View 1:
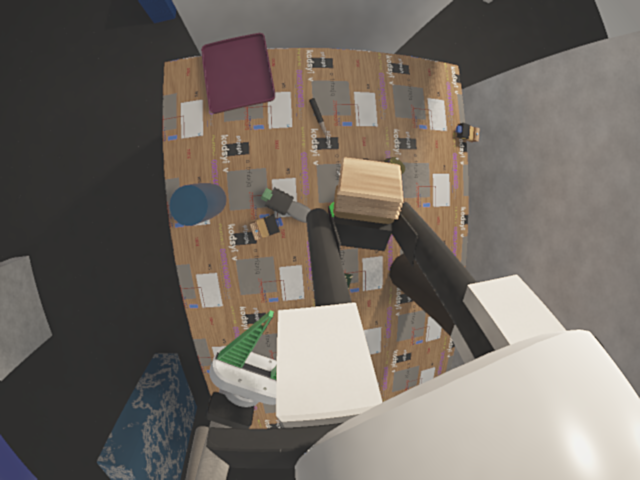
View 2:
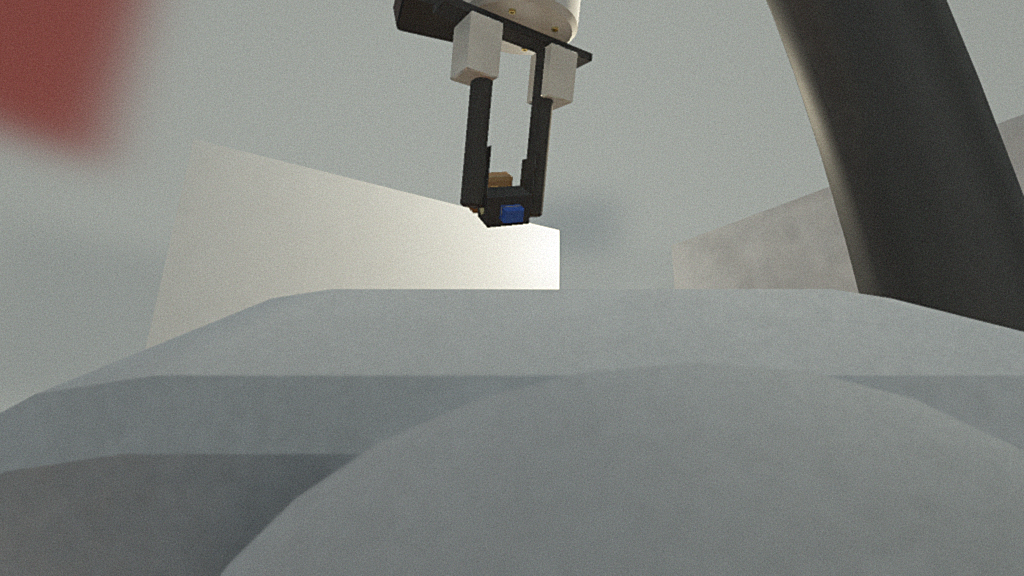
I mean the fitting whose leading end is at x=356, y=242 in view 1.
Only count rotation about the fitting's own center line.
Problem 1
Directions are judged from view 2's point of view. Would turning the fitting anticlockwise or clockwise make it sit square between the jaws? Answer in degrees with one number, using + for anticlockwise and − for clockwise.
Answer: -13.8
